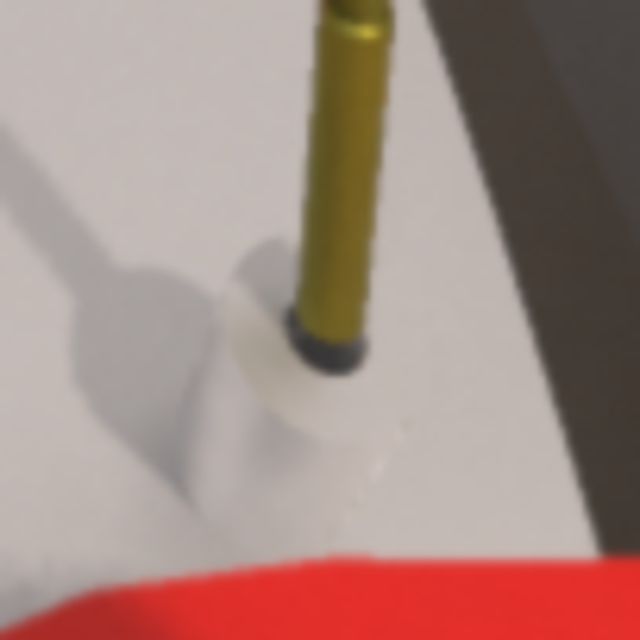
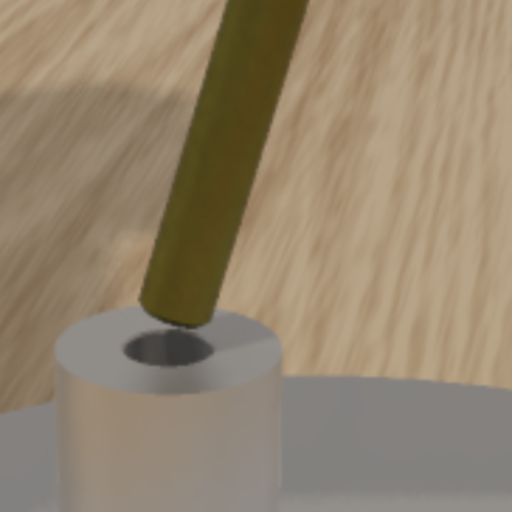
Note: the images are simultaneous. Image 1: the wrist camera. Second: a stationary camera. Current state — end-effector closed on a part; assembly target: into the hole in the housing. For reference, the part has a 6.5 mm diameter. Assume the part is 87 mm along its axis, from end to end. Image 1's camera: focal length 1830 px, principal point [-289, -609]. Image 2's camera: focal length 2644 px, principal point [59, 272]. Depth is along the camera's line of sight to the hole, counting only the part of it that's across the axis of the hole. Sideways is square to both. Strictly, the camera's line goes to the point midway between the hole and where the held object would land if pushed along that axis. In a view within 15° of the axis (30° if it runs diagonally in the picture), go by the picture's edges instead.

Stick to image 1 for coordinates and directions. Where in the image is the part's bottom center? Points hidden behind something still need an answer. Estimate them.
[330, 316]

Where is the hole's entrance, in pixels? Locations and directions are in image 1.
[326, 333]

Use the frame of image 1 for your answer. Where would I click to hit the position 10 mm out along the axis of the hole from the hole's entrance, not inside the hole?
[350, 288]

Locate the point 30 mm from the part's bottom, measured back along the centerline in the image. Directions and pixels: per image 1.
[350, 81]

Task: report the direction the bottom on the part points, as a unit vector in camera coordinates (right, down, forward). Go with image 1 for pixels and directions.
[0.08, 0.91, 0.42]

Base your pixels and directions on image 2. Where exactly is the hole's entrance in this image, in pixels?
[168, 347]

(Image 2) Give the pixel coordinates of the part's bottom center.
[172, 316]

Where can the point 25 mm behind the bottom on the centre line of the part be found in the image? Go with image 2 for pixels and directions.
[257, 36]

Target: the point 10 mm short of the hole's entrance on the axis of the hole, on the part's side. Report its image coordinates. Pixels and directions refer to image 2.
[168, 237]

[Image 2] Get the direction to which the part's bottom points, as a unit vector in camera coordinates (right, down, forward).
[-0.26, 0.92, 0.29]

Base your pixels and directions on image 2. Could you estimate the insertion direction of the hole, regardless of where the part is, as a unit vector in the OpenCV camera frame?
[0.02, 0.93, 0.37]

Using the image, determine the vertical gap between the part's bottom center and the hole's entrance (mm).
3 mm

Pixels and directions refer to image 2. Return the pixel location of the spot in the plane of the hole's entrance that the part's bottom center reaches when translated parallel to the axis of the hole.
[172, 346]

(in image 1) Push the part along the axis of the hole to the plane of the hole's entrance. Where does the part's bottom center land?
[323, 329]

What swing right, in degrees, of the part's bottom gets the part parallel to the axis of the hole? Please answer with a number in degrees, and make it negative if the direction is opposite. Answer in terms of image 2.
16

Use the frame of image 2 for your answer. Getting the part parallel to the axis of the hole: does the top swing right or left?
left

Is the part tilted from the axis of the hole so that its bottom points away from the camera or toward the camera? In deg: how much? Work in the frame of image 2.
toward, 5°

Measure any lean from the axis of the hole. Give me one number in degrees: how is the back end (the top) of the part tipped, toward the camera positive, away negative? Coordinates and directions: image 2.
-5°

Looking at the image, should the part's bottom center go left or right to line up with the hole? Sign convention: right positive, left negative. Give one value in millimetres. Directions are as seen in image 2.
0

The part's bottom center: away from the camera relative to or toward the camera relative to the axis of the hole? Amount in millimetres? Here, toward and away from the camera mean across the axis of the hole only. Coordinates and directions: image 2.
0 mm
